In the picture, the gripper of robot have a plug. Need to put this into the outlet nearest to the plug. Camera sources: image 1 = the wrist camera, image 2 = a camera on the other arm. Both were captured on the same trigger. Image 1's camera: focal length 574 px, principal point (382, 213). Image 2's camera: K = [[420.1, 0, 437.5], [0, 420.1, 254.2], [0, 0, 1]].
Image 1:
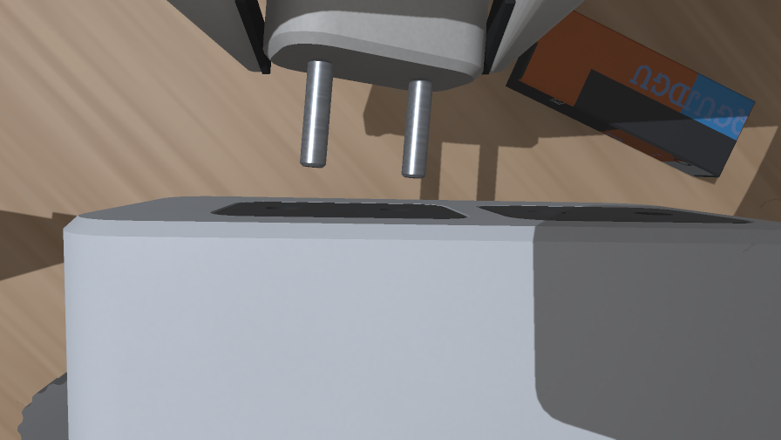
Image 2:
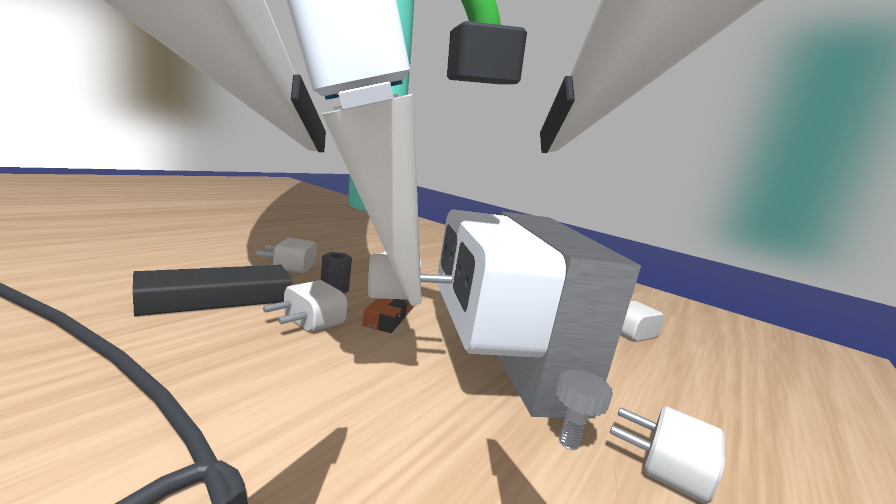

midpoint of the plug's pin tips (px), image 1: (364, 172)
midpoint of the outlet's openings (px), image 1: (342, 208)
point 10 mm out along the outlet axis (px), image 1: (343, 148)
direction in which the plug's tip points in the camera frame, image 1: [-0.08, 1.00, 0.01]
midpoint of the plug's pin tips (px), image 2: (449, 279)
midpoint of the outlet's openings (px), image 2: (462, 275)
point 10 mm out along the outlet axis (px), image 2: (445, 273)
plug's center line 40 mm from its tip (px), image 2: (377, 275)
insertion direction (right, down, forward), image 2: [0.98, 0.10, 0.19]
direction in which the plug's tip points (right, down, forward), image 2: [0.99, 0.05, 0.11]
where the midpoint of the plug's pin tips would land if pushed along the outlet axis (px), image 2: (460, 280)
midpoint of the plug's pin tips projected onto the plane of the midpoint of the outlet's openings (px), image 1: (364, 207)

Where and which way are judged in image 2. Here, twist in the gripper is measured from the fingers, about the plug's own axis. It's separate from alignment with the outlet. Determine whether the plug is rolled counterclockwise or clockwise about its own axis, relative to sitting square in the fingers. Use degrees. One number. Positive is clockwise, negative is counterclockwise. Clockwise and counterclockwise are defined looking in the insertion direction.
-23

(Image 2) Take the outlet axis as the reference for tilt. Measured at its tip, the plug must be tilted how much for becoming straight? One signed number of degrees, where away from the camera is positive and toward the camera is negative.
+5°

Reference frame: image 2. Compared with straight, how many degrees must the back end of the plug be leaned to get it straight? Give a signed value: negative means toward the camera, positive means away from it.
-5°

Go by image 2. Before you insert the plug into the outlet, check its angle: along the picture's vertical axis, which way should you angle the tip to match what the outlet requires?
Down

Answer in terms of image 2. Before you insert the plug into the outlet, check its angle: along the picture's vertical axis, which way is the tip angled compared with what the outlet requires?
Up

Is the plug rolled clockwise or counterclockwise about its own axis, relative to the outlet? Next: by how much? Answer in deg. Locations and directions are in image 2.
counterclockwise, 20°

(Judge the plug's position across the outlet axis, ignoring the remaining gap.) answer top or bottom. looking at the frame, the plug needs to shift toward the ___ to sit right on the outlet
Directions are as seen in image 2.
top

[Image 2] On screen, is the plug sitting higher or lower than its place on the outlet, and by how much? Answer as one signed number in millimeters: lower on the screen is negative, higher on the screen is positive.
-2.9 mm

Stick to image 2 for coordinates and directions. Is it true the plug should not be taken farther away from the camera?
Yes

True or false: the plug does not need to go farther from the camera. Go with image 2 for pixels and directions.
True
